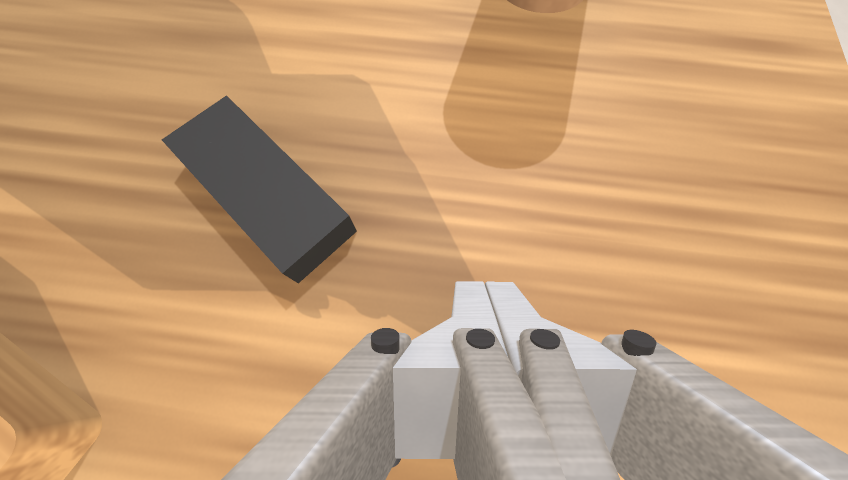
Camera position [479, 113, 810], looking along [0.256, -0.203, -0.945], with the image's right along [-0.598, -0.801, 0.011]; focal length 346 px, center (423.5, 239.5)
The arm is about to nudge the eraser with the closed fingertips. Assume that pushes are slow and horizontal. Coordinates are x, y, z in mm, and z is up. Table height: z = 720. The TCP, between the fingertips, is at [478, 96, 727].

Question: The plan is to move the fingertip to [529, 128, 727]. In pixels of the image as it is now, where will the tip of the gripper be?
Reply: [257, 232]

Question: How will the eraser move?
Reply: It slides, and turns clockwise by about 20° (seen from above).
